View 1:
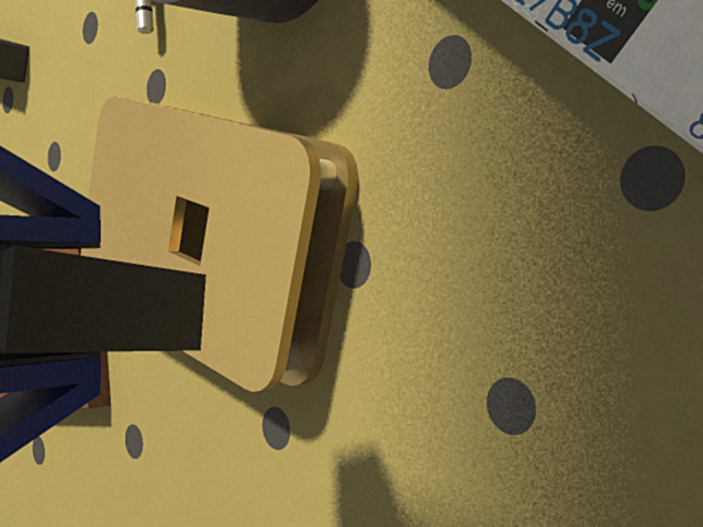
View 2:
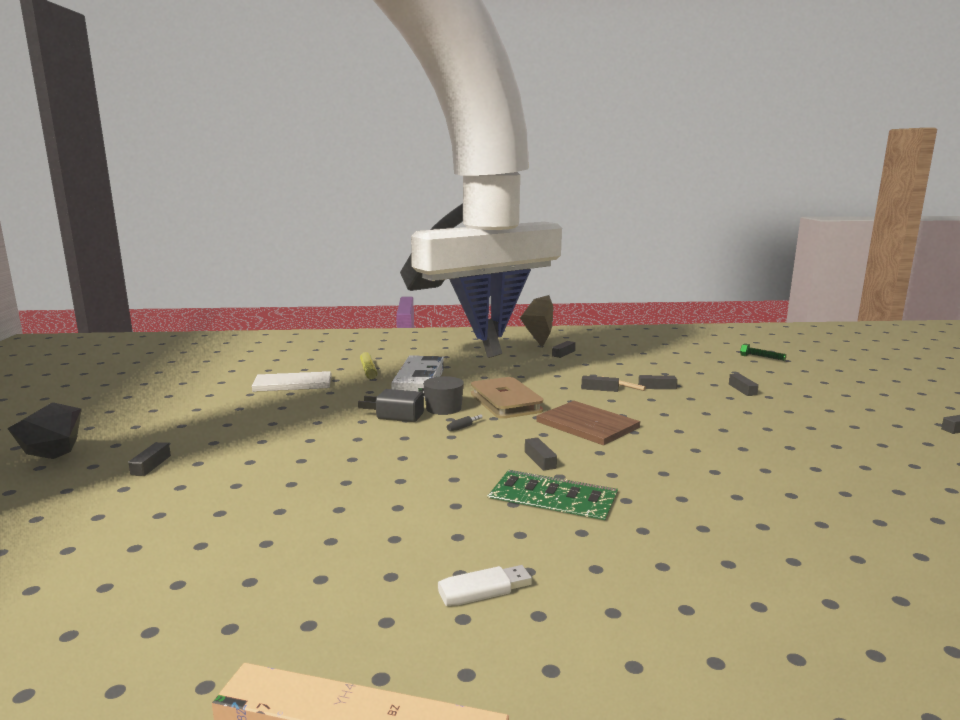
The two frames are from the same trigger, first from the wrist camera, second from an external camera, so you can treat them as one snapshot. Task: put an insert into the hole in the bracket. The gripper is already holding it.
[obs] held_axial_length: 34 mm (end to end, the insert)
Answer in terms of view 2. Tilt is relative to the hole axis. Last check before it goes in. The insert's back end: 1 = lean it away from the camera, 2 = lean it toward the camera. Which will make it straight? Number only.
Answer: 2

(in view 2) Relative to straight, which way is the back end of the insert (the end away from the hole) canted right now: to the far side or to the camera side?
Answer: Far side

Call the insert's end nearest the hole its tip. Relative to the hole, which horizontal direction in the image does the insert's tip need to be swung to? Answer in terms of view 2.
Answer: Left

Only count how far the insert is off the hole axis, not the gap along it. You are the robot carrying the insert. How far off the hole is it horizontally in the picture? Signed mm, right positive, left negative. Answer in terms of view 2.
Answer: -8 mm

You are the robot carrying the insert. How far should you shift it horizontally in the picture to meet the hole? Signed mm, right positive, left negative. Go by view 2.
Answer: +8 mm

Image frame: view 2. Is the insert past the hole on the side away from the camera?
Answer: Yes
